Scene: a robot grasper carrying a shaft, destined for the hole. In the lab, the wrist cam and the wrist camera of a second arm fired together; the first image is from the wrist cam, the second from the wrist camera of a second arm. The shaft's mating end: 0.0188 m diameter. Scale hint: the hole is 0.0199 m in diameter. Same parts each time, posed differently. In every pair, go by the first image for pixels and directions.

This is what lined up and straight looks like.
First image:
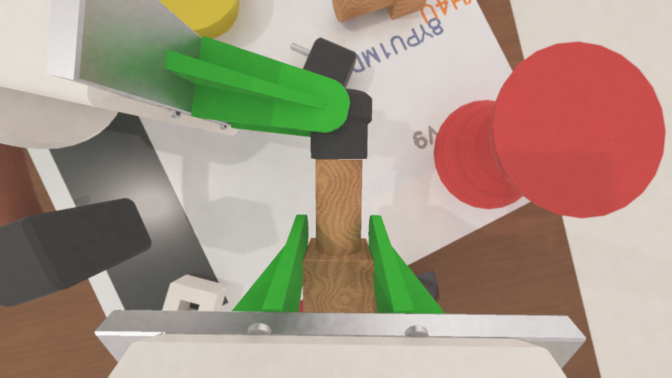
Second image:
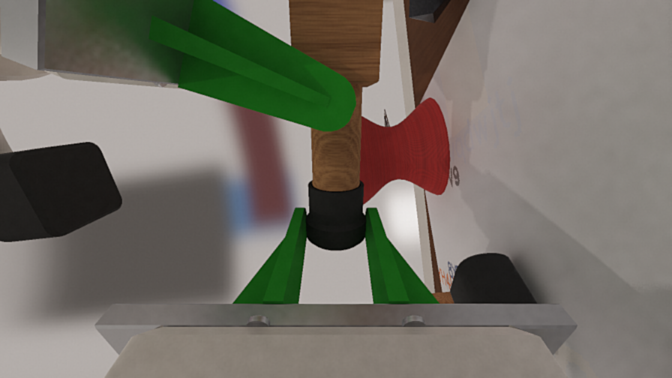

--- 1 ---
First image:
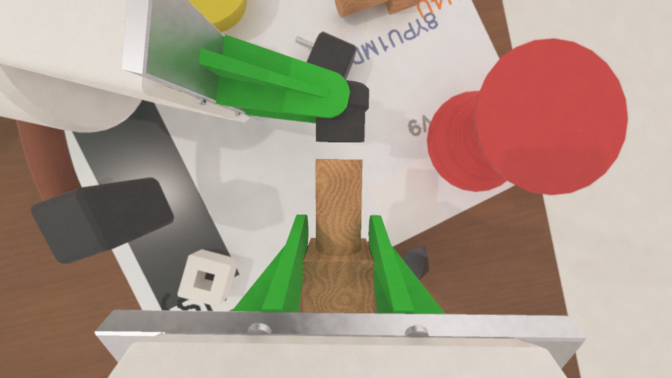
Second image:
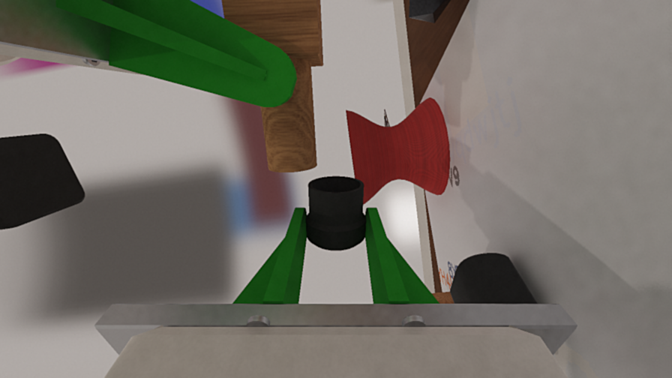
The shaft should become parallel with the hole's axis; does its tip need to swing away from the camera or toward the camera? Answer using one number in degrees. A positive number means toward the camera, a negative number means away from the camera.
2
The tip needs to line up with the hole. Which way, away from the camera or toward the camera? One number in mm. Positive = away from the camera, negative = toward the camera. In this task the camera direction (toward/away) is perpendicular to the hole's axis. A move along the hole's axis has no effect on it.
17
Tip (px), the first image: (338, 159)
